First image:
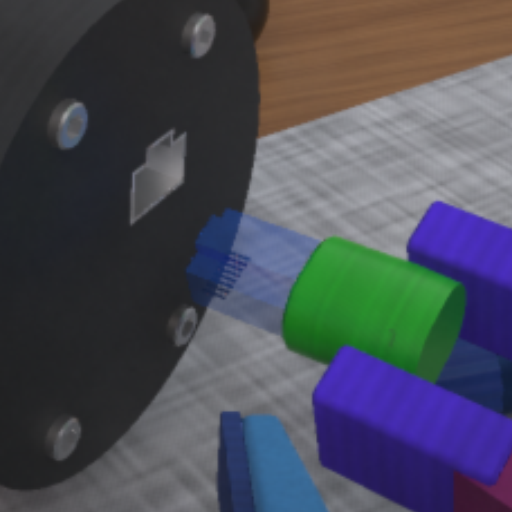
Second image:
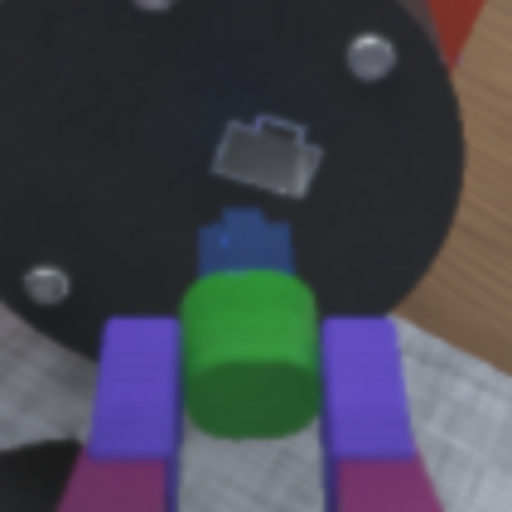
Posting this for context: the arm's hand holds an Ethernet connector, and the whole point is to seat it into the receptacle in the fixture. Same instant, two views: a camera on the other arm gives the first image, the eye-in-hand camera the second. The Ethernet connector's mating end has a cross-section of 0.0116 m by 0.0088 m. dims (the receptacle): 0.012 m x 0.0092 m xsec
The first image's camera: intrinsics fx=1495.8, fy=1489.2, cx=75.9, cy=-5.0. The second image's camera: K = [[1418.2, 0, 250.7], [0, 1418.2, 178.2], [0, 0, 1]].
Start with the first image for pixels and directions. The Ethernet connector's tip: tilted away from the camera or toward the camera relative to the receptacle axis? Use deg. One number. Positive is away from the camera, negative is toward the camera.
1
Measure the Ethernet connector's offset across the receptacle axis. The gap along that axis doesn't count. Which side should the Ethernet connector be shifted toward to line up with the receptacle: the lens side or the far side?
the lens side
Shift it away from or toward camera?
Toward
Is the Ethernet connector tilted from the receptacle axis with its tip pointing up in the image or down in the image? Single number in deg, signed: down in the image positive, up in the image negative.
2
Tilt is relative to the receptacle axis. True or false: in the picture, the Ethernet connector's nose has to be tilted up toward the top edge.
True
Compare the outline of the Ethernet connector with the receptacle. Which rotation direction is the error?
Counterclockwise
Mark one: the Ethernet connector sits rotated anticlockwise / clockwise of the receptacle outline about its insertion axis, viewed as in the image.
anticlockwise
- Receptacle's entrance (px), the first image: (158, 177)
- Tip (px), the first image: (208, 254)
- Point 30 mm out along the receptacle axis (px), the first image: (361, 256)
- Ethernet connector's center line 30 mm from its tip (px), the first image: (419, 332)
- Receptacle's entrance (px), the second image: (266, 160)
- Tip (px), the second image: (244, 245)
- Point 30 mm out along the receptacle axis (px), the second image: (273, 288)
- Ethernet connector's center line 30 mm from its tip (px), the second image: (252, 385)
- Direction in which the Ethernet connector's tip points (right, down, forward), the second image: [-0.04, -0.49, 0.87]
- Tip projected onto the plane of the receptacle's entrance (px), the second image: (243, 211)
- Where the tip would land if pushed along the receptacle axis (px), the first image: (155, 231)
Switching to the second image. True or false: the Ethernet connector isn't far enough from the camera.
False
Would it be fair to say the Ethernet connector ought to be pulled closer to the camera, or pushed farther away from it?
pulled
